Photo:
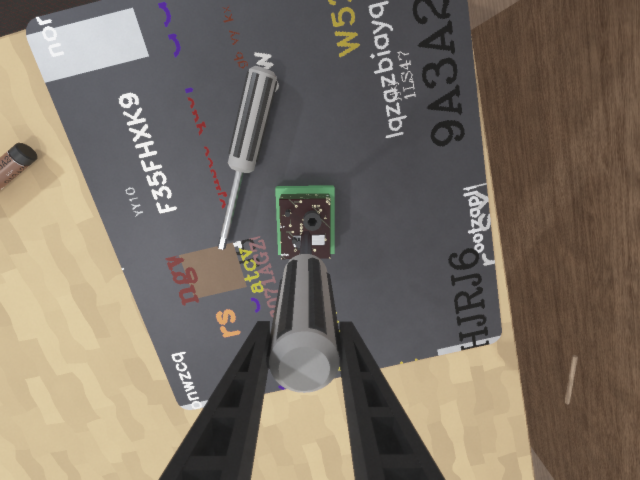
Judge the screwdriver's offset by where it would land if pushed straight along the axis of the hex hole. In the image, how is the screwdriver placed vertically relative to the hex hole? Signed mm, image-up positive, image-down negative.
-2 mm
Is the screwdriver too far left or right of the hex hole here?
left
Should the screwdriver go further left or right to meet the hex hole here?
right
